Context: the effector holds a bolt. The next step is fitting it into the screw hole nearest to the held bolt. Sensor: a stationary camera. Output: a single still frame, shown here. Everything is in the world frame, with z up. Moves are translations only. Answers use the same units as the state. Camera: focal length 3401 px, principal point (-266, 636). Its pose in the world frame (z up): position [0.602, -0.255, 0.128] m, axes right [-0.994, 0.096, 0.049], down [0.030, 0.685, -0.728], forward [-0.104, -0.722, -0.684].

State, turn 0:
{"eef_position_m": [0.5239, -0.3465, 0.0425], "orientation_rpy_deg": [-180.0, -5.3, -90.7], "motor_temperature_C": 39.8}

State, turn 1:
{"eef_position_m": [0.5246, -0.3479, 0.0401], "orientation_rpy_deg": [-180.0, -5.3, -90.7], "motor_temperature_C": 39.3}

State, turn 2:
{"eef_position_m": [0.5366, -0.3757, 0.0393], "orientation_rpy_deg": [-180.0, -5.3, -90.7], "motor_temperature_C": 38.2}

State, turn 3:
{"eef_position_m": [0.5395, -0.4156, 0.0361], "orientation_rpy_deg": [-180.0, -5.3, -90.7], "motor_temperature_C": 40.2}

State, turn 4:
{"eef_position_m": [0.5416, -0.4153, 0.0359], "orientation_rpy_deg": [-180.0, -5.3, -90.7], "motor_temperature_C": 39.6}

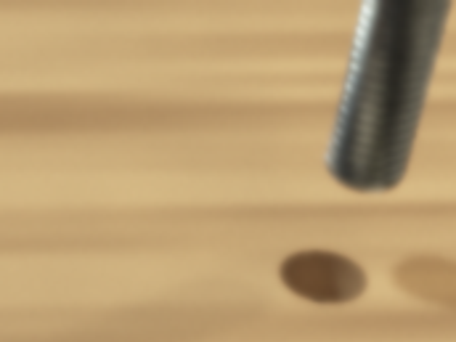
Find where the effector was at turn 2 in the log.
[0.5366, -0.3757, 0.0393]

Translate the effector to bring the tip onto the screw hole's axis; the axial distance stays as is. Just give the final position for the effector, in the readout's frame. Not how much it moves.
[0.5433, -0.4137, 0.0359]

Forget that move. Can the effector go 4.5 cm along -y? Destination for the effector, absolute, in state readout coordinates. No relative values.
[0.5416, -0.4603, 0.0359]
